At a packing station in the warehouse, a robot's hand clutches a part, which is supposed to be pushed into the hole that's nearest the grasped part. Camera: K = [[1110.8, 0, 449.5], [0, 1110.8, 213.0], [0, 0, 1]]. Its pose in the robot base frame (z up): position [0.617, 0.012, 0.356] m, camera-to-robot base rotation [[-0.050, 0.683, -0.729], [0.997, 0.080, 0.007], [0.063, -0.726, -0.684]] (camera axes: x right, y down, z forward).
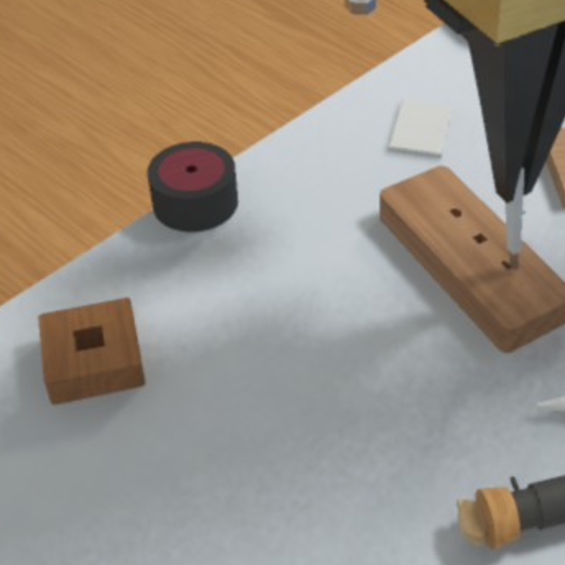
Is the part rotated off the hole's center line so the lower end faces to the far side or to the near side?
Near side
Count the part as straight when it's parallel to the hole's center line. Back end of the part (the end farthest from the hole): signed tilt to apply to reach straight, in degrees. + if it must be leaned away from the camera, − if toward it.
-4°
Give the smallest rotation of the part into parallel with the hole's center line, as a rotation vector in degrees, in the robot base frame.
[-6, 5, 0]
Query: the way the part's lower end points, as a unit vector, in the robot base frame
[0.08, 0.10, -0.99]
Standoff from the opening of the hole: 1.8 mm
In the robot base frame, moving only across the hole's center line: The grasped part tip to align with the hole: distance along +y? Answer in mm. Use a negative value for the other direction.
-3.1
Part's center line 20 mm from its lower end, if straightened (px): [518, 233]
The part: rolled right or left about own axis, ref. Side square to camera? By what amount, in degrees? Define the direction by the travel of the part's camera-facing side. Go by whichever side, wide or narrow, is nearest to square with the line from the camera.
Can't tell exactly from this view: somewhere between 5 degrees left and 43 degrees right. I'd look again from closer, or from another side.
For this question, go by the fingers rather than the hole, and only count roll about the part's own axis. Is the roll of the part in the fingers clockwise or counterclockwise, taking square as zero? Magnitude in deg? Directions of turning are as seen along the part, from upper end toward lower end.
Can't tell exactly from this view: probably between 19 degrees clockwise and 29 degrees counterclockwise. A closer look or another angle would help.
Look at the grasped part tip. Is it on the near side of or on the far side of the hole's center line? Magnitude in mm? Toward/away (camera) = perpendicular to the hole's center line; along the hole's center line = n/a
Near side, 2.1 mm
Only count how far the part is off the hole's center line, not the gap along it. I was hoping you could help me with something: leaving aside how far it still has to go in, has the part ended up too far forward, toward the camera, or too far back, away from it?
forward
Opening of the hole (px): [506, 265]
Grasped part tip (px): [513, 266]
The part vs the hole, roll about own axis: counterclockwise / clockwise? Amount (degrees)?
Unclear from this view: probably between 37 degrees clockwise and 12 degrees counterclockwise. I'd look again from closer, or from another side.
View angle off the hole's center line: 45 degrees
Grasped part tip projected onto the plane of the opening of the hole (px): [513, 269]
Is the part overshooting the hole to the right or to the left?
right
